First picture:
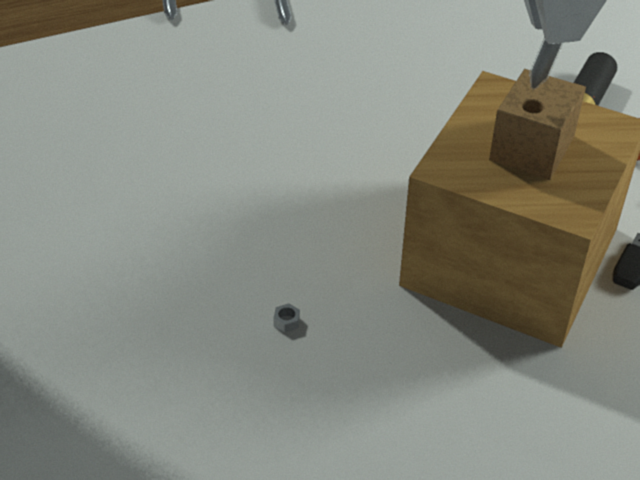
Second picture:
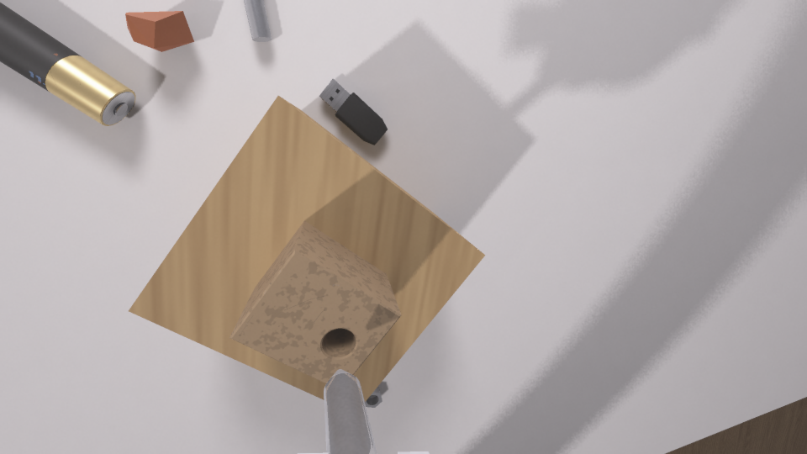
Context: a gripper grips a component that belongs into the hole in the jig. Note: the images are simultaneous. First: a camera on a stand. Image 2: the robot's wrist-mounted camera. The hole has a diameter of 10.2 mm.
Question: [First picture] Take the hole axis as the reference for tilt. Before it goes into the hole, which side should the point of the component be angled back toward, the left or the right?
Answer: It should be angled back toward the right.
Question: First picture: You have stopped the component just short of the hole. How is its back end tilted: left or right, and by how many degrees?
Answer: Right, 11°
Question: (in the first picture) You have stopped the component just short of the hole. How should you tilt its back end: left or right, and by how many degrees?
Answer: Left, 11°
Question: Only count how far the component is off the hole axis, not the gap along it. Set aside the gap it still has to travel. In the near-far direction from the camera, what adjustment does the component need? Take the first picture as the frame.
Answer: Move it farther from the camera.
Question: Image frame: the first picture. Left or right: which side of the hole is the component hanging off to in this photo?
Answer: left
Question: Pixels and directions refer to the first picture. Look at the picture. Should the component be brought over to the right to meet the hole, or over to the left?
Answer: right
